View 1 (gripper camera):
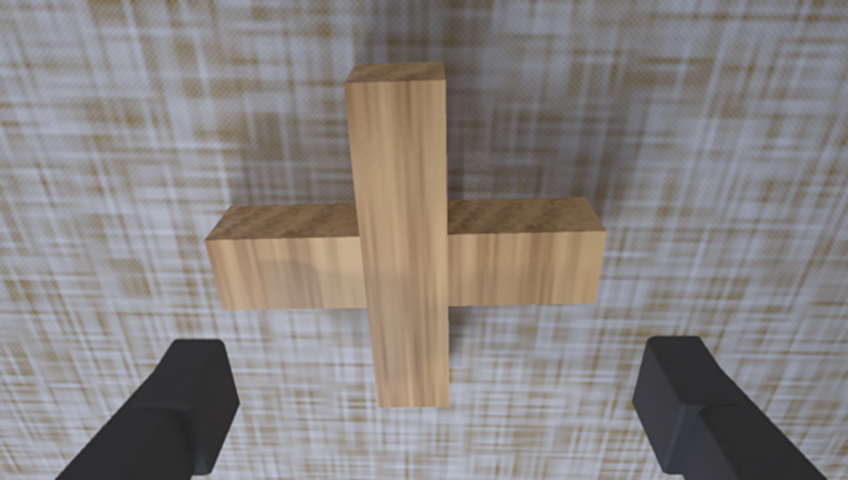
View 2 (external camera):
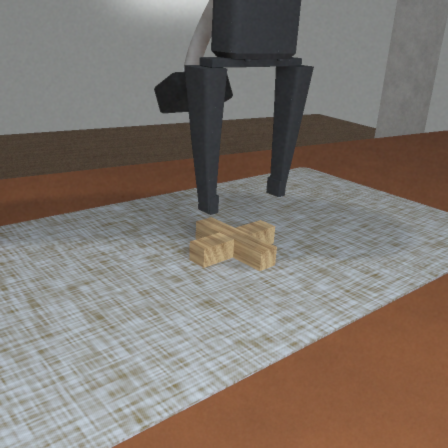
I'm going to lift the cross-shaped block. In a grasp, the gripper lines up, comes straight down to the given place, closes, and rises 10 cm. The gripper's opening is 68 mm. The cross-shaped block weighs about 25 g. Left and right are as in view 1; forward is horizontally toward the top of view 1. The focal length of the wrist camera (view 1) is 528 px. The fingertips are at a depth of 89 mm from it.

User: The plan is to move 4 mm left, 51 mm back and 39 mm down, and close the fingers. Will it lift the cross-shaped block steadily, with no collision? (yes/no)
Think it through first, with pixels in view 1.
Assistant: Open fingertips: (294, 408) and (537, 407)
Their height above the table: 5 mm
Way in: clear.
Between the pads: nothing. They close 6 mm to the side of it.
Answer: no

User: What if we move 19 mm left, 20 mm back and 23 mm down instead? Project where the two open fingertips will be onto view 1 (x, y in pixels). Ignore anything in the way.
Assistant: (199, 365) and (501, 363)

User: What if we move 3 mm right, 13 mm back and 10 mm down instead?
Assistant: (278, 386) and (623, 385)

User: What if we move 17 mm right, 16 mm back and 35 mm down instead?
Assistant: (360, 319) and (644, 317)

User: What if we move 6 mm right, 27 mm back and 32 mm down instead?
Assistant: (320, 361) and (597, 360)

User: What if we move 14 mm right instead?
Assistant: (317, 373) and (723, 371)

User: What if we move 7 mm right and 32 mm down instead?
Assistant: (312, 270) and (619, 267)
